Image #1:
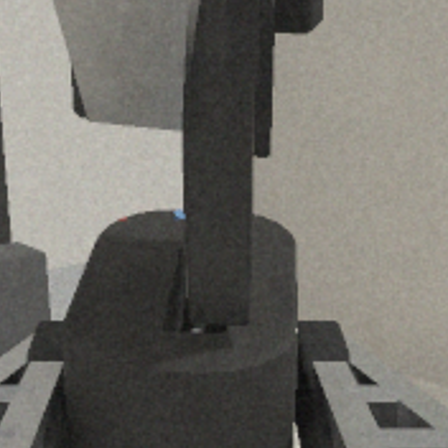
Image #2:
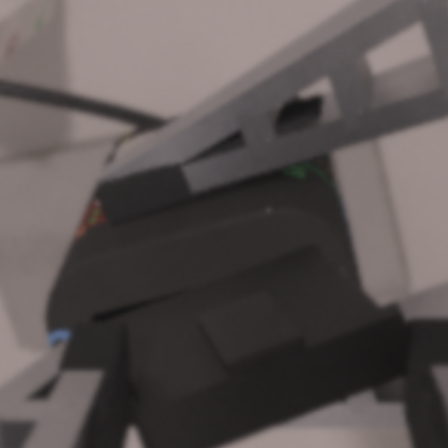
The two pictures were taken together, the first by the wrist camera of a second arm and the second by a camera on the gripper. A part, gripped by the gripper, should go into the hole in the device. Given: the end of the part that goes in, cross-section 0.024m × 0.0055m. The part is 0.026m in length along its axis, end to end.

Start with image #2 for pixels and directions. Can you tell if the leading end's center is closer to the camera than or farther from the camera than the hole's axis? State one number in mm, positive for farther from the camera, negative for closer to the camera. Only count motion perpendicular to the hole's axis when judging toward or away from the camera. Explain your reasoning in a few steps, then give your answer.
Image #2: leading end at (218, 303), hole at (199, 311)
Image #1: leading end at (223, 242), hole at (203, 274)
Let g be the gap along the axis, d the offset away from image #2's camera, and s the offset to the right in image #2
s ≈ 1.9 mm
In image #2 it looks -1.0 mm out along the axis: 0.38 g + 0.92 d - 0.02 s = -1.0
In image #1 it looks 3.0 mm out along the axis: 0.9 g + 0.19 d - 0.39 s = 3.0
Solving: g = 4.8 mm, d = -3.0 mm
So: -3.0

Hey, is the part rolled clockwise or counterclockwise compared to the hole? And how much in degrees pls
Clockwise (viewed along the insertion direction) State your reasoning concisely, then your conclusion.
Across its leading end, its midline runs from (112, 343) to (322, 264)
Matched to the hole, that would run from (111, 341) to (322, 267)
So it's rolled about 1° counterclockwise
So: 1° counterclockwise

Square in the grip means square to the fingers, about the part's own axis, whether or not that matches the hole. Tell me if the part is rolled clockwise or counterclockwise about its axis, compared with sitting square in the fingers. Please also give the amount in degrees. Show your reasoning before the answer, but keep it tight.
Across its leading end, its midline runs from (112, 343) to (322, 264)
Square in the fingers, that would run from (106, 313) to (326, 294)
So it's rolled about 17° counterclockwise
So: 17° counterclockwise

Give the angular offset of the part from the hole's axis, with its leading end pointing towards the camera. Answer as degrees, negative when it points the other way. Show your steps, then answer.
Leading end at (218, 303)
20 mm back along its center line: (261, 368)
If it were straight, that would be at (211, 385)
The difference has a component of 18.9 px closer to the camera
At about 9.91 px/mm, that's 18.9 / 9.91 = 1.9 mm
Its rear end leans asin(1.9 / 20) = 5° that way, so its leading end points farther from the camera
So: -5

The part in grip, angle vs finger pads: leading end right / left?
Left

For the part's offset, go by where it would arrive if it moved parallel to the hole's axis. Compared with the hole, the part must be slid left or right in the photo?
Left

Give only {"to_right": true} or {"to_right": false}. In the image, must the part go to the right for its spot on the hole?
{"to_right": false}

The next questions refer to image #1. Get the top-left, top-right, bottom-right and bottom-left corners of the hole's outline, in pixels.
(185, 226), (237, 227), (225, 333), (161, 331)

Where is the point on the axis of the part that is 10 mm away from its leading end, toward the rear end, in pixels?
(223, 153)

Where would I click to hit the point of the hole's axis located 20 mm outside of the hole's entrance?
(202, 78)

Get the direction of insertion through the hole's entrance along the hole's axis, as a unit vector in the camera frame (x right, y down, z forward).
[0.01, 0.91, 0.40]

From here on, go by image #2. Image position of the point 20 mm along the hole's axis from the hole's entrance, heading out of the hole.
(190, 390)

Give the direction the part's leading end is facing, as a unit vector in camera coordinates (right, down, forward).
[-0.22, -0.24, 0.94]

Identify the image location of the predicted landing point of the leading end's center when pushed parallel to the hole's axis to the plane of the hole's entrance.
(219, 287)

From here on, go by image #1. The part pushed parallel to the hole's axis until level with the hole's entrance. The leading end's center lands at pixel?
(223, 287)

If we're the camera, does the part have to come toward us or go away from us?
away from us

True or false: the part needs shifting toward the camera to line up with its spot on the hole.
False
